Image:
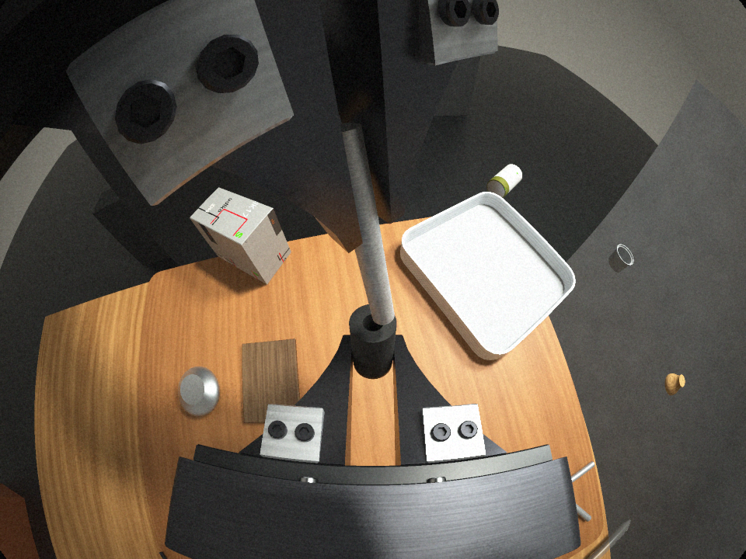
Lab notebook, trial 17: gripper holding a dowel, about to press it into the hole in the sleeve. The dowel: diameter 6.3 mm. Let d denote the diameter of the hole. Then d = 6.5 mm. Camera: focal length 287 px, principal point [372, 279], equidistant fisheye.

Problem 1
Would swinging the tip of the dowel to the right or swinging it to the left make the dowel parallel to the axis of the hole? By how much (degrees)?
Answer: 9 deg left
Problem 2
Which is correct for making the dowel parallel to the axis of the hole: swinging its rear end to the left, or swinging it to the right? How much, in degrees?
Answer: 9 deg right
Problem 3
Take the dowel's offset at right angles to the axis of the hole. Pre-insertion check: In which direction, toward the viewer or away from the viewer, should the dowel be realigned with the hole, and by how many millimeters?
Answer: Away from the viewer, 4 mm
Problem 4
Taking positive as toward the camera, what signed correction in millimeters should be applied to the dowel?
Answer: -4 mm
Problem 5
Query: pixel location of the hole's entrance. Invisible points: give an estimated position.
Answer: [372, 322]
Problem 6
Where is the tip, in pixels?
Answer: [383, 315]
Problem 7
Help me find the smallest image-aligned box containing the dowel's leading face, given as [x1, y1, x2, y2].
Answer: [372, 307, 394, 324]
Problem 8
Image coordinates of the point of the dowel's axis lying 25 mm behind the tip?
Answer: [368, 246]
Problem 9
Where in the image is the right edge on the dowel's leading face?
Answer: [394, 314]
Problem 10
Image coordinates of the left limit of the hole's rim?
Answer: [362, 322]
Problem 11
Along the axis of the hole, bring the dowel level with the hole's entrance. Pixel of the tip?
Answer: [382, 333]
